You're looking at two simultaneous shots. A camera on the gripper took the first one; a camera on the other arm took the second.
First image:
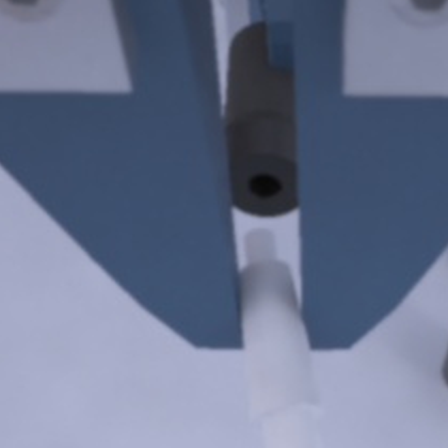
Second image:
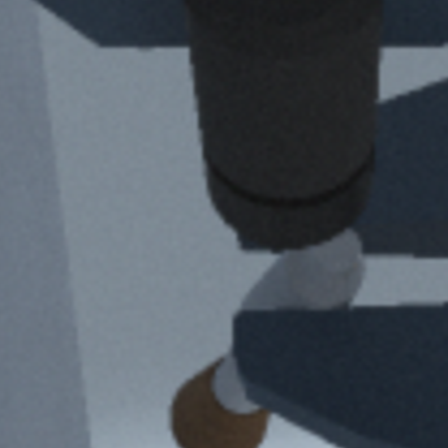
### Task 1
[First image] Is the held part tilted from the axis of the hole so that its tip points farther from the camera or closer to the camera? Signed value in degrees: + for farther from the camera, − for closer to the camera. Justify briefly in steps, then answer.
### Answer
If it were straight, the held part would be seen about 50° from end-on
It's seen about 61° from end-on
Its back end leans 61 - 50 = 11° farther from the camera, so its tip points closer to the camera
So: -11
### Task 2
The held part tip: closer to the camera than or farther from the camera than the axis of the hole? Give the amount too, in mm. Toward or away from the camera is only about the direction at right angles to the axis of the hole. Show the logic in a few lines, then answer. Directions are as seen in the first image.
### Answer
The first image: tip at (258,236), hole at (264,187)
The second image: tip at (337,248), hole at (290,175)
Let g be the gap along the axis, d the offset away from the first image's camera, and s the offset to the right in the first image
s ≈ -0.5 mm
In the first image it looks 5.5 mm out along the axis: 0.73 g + 0.68 d = 5.5
In the second image it looks 3.3 mm across the axis (right is positive): -1.0 d - 0.04 s = 3.3
Solving: g = 10.6 mm, d = -3.3 mm
So: 3.3 mm closer
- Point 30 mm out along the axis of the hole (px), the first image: (256,395)
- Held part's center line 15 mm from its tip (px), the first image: (277,355)
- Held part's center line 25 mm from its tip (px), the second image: (280,329)
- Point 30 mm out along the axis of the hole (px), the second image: (296,349)
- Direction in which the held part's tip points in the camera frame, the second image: [0.22, -0.24, -0.94]
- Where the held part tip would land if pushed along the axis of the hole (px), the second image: (338,178)
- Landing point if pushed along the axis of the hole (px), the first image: (261,167)
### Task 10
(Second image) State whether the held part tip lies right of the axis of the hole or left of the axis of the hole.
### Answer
Right
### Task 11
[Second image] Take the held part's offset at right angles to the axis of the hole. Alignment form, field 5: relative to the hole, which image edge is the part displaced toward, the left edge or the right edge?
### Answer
Right edge
